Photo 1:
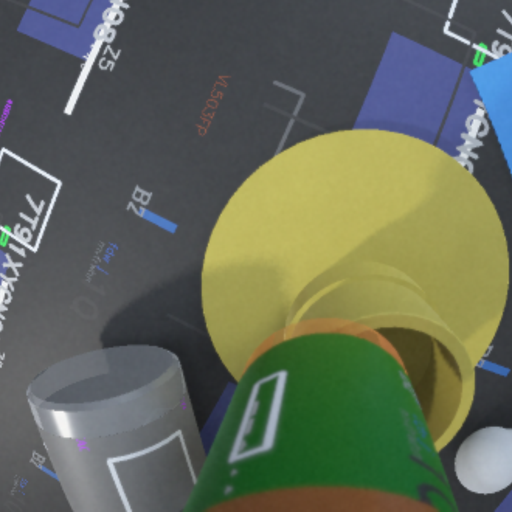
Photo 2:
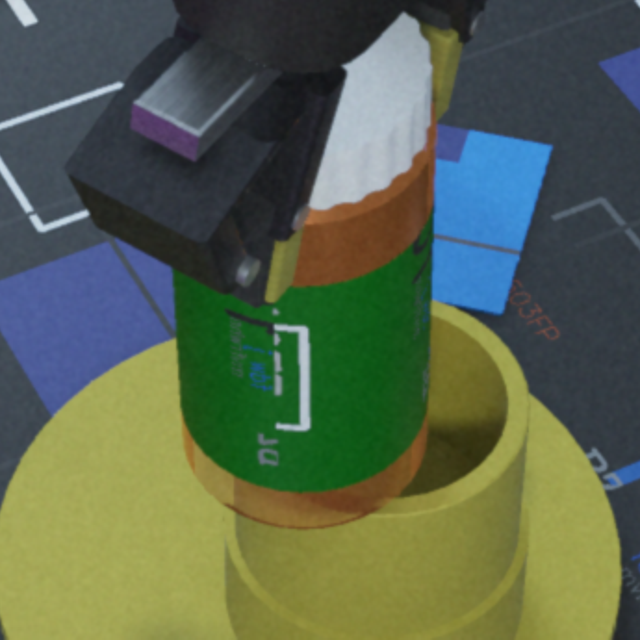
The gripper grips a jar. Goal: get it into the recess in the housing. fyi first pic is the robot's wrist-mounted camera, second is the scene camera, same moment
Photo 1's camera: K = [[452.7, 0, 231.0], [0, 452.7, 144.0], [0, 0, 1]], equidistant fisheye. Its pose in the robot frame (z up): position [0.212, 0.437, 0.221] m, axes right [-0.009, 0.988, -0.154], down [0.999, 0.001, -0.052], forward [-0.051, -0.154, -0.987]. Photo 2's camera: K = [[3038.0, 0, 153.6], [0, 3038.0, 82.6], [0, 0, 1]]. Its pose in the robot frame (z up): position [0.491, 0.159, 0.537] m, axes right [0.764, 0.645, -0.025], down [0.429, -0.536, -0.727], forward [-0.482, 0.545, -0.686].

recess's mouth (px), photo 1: (381, 403)
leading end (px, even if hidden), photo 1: (323, 390)
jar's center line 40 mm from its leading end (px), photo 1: (321, 482)
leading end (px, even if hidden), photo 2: (304, 436)
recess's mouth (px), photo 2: (381, 399)
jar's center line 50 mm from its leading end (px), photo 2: (301, 255)
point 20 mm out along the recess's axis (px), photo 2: (384, 326)
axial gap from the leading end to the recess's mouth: 0.9 mm
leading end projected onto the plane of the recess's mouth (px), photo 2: (304, 439)
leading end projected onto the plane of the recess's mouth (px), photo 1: (323, 389)

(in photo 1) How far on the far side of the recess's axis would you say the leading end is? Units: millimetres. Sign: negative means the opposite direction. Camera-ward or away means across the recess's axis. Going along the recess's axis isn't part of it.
-9.1

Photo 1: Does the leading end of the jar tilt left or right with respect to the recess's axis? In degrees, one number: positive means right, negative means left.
2

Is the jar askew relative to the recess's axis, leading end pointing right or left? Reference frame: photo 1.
right

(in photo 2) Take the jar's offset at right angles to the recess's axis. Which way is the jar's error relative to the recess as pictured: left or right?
Left

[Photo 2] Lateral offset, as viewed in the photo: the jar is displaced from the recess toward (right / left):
Left
